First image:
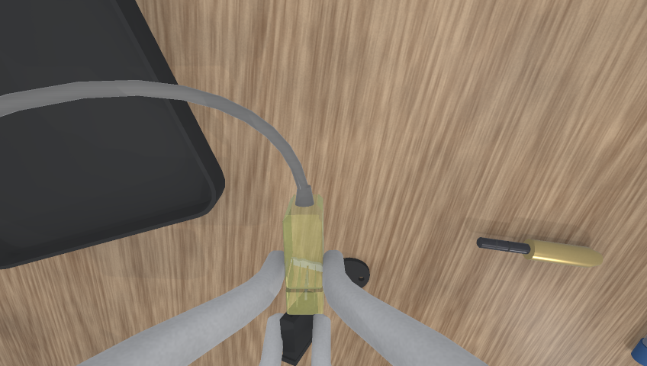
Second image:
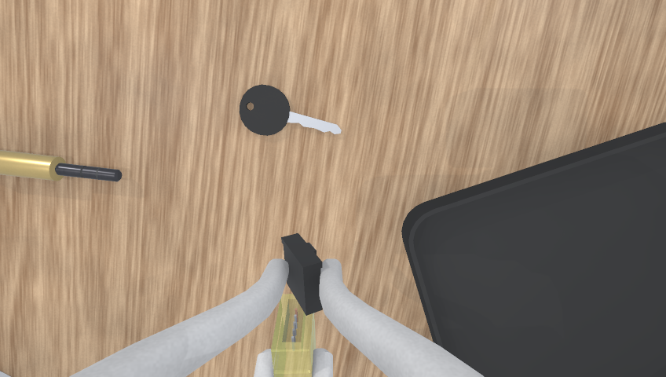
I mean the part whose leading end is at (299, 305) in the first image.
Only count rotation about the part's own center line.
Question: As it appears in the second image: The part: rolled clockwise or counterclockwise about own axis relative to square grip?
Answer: counterclockwise

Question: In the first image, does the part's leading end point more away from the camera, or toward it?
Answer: toward

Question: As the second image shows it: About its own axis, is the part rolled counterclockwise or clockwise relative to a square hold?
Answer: counterclockwise
